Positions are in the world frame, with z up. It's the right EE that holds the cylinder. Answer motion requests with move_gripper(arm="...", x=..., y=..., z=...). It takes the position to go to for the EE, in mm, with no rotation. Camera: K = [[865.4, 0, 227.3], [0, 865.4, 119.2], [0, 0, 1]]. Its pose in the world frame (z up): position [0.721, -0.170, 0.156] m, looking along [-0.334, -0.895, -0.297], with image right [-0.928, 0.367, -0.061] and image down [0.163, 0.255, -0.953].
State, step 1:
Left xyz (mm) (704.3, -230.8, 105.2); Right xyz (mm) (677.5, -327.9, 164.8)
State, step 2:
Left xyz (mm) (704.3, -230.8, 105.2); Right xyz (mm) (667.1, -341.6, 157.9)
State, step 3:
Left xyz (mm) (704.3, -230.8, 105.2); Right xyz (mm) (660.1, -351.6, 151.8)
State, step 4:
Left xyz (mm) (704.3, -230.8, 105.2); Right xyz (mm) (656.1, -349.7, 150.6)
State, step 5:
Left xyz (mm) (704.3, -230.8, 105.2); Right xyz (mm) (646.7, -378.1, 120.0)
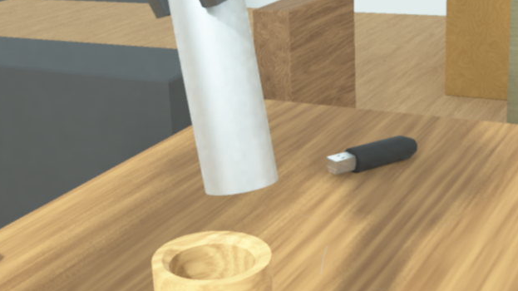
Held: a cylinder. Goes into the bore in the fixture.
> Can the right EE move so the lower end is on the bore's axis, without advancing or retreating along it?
move_gripper(arm="right", x=660.7, y=-365.7, z=120.0)

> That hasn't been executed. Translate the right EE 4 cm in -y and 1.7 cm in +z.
move_gripper(arm="right", x=646.7, y=-418.1, z=137.0)
